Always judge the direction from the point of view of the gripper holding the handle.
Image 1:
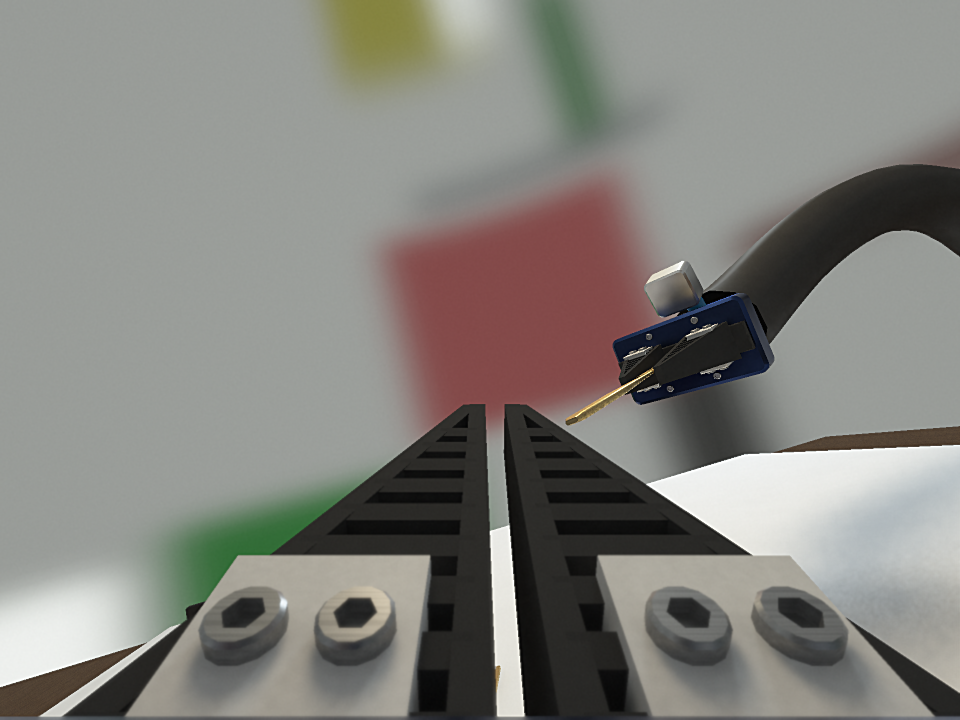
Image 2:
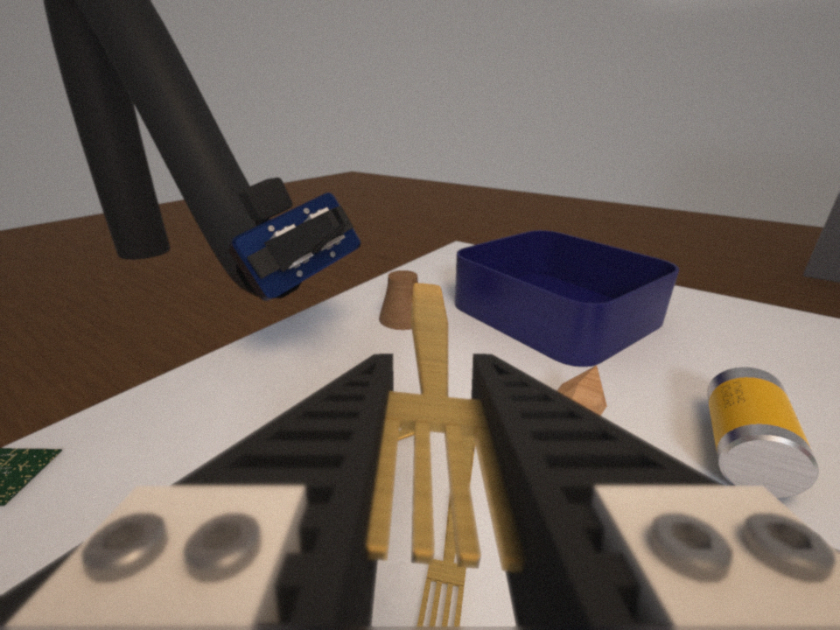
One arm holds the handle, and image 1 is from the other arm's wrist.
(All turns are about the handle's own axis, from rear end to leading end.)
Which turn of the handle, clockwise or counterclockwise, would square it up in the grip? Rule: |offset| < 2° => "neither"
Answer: counterclockwise
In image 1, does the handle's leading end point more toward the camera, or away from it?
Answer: toward
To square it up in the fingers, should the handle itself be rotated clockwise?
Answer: no
